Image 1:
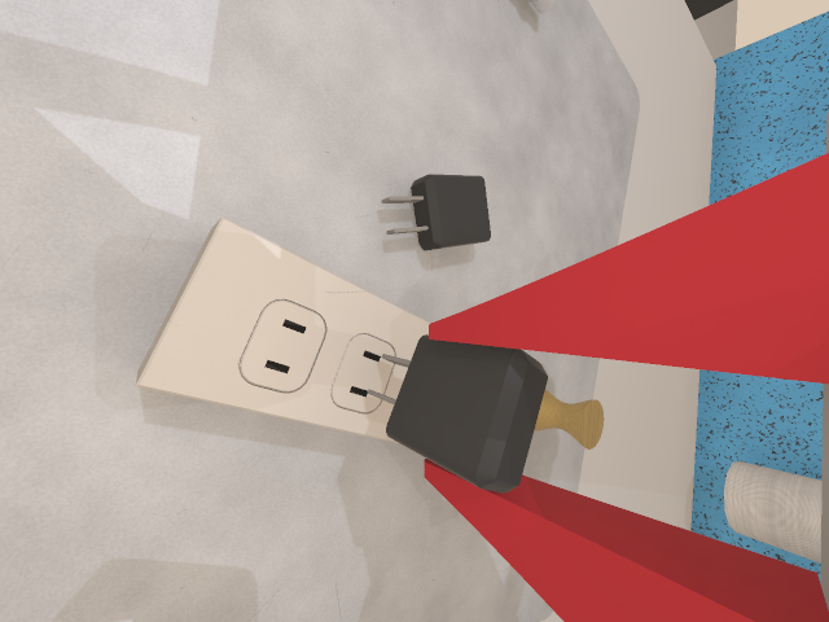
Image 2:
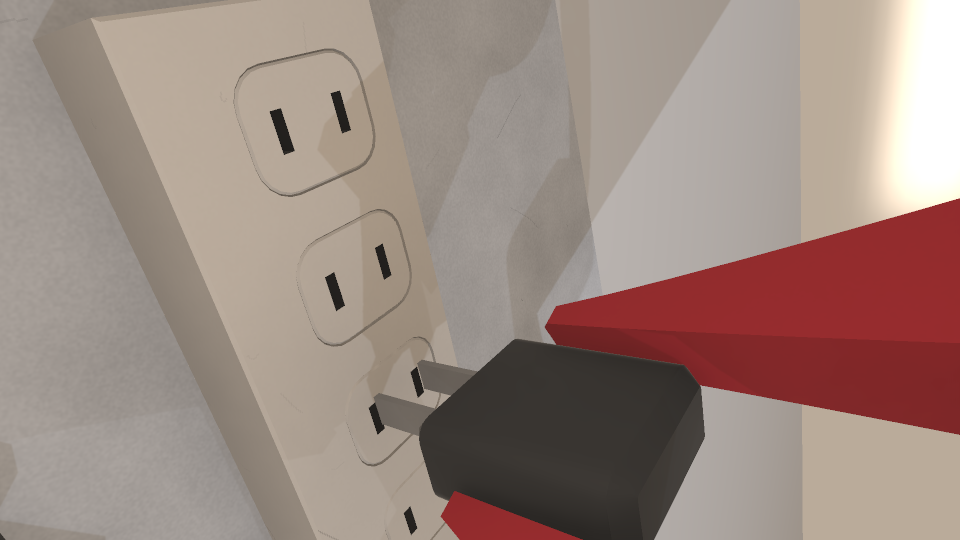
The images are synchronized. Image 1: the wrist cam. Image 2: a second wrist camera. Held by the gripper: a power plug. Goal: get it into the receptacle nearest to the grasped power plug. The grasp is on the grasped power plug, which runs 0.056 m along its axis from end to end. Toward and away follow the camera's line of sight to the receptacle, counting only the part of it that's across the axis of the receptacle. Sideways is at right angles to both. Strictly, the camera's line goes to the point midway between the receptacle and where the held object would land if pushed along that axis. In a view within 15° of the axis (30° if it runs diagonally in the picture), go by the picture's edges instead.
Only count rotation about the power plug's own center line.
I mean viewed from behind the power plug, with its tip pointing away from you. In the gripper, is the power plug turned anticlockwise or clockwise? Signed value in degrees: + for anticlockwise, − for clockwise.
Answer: -23.2

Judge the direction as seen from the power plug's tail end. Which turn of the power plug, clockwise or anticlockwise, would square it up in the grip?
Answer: anticlockwise

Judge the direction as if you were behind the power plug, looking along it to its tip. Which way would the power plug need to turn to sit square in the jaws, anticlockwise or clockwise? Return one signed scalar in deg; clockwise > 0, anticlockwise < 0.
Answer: -23.2
